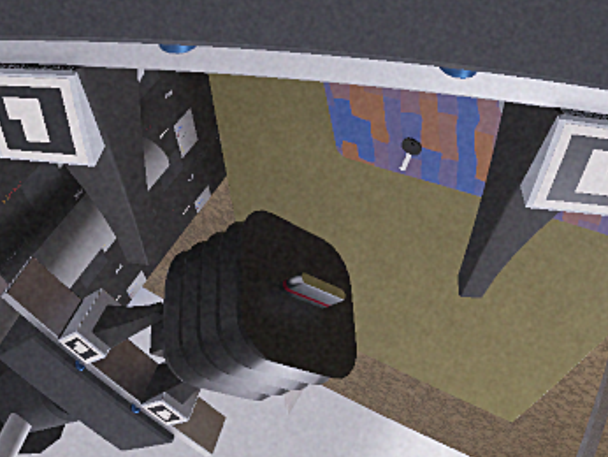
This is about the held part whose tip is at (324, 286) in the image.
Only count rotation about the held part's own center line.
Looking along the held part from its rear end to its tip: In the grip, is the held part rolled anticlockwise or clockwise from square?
clockwise

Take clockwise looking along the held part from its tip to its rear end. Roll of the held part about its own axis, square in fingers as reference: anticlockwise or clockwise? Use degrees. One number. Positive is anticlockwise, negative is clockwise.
24
